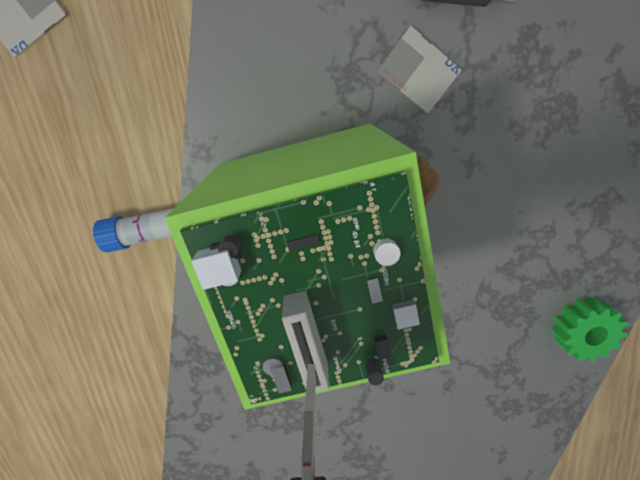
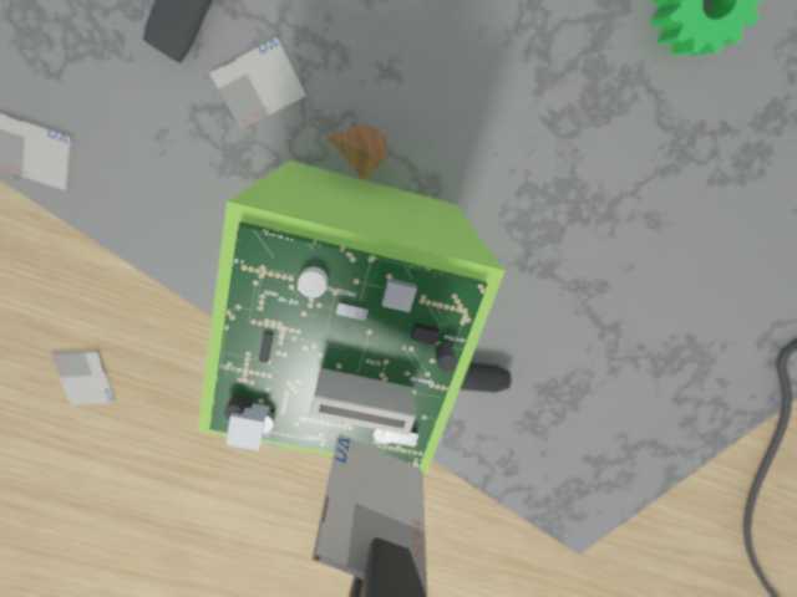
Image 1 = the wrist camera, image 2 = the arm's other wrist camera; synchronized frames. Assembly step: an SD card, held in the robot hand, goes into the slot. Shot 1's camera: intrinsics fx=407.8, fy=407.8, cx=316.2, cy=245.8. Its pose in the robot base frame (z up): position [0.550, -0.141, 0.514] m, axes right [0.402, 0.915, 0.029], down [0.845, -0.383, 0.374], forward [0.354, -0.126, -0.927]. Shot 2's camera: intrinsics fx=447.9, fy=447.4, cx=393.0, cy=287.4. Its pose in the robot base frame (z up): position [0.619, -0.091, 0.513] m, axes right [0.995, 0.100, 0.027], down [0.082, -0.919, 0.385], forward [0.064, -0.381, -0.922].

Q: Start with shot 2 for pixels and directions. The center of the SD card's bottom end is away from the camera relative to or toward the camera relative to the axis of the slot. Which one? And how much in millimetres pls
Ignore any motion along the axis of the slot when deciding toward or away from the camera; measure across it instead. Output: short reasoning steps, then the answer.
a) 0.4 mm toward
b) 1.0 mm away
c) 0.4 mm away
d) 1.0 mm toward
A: Shot 2: leading end at (380, 454), slot at (362, 416)
Shot 1: leading end at (312, 399), slot at (306, 355)
Let g be the gap along the axis, d the offset away from shot 2's camera, and s the offset to the right in shot 2
s ≈ 5.0 mm
In shot 2 it looks 9.0 mm out along the axis: 0.63 g + 0.78 d - 0.02 s = 9.0
In shot 1 it looks 1.4 mm across the axis (right is positive): -0.89 d + 0.46 s = 1.4
Solving: g = 13.2 mm, d = 1.0 mm
So: b

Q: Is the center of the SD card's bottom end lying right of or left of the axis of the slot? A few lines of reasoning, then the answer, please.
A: Leading end at (380, 454), slot at (362, 416)
Gap along the axis ≈ 13.4 mm
Pushed straight in, it lands at (380, 419)
Its miss has a component of 17.8 px right
Scale that way ≈ 3.54 px/mm
Offset = 17.8 / 3.54 = 5.0 mm
So: right

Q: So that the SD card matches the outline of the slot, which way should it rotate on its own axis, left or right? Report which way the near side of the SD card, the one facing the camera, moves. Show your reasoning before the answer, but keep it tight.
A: Across its leading end, its midline runs from (338, 435) to (420, 472)
Matched to the slot, that would run from (334, 443) to (425, 464)
So it's rolled about 14° right
So: left
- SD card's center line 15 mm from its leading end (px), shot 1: (310, 441)
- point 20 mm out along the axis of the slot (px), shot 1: (307, 403)
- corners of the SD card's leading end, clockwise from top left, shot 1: (307, 363), (315, 363), (316, 433), (308, 433)
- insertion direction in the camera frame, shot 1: [-0.03, -0.37, 0.93]
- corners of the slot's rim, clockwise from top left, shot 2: (320, 403), (406, 420), (403, 429), (318, 412)
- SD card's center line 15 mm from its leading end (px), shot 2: (376, 503)
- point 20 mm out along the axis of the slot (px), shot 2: (359, 470)
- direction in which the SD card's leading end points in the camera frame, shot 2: [0.03, -0.41, 0.91]
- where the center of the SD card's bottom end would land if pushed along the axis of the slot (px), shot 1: (311, 368)

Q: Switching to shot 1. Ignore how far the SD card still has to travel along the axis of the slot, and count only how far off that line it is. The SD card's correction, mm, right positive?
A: -1.4 mm

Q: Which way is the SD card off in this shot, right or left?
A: It's off to the right.

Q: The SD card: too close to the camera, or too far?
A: Too far

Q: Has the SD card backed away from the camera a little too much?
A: Yes
